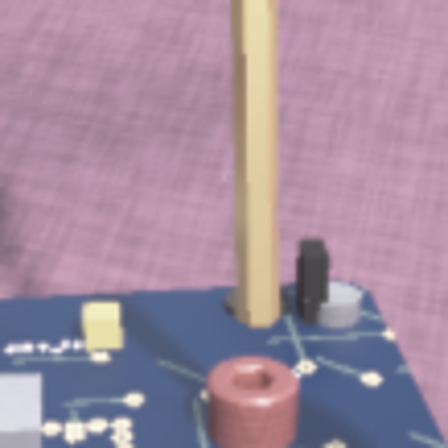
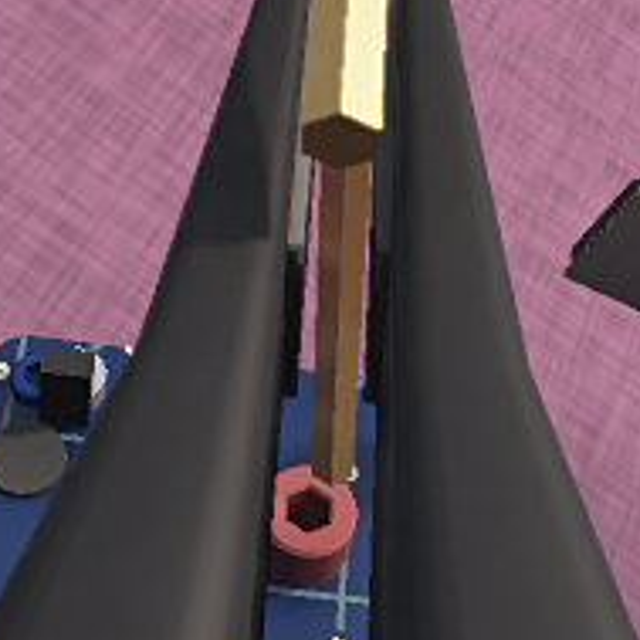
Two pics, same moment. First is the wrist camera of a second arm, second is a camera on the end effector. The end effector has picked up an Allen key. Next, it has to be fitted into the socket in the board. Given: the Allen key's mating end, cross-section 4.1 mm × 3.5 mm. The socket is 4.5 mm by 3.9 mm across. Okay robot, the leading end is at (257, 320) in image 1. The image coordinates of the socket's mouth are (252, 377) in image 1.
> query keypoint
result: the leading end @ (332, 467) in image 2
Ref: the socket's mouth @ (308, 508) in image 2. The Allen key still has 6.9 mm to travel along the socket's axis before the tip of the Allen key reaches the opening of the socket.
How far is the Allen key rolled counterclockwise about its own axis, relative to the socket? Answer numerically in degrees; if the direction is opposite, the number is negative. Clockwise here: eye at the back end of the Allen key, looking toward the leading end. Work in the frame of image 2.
0
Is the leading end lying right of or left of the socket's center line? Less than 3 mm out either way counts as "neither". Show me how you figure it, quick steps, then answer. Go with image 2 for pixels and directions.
Leading end at (332, 467), socket at (308, 508)
Gap along the axis ≈ 6.9 mm
Pushed straight in, it lands at (322, 507)
Its miss has a component of 14.2 px right
Scale that way ≈ 11.26 px/mm
Offset = 14.2 / 11.26 = 1.3 mm
Answer: neither
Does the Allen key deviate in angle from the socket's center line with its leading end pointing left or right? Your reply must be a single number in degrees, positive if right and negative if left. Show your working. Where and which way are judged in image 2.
Leading end at (332, 467)
50 mm back along its center line: (350, 66)
If it were straight, that would be at (426, 68)
The difference has a component of 74.2 px left
At about 15.35 px/mm, that's 74.2 / 15.35 = 4.8 mm
Its back end leans asin(4.8 / 50) = 6° that way, so its leading end points right
Answer: +6
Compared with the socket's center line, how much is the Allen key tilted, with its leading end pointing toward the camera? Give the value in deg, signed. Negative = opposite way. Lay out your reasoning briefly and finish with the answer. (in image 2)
If it were straight, the Allen key would be seen about 31° from end-on
It's seen about 30° from end-on
Its back end leans 31 - 30 = 1° toward the camera, so its leading end points away from the camera
Answer: -1
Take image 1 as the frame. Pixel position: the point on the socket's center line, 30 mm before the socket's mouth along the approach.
(255, 80)
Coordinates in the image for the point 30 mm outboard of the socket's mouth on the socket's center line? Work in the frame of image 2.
(352, 311)
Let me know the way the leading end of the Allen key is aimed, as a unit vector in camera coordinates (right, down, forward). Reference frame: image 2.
[0.00, 0.72, 0.69]
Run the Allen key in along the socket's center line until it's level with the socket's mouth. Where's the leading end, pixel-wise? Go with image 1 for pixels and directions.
(257, 384)
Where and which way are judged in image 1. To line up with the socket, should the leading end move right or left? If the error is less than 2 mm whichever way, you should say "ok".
ok
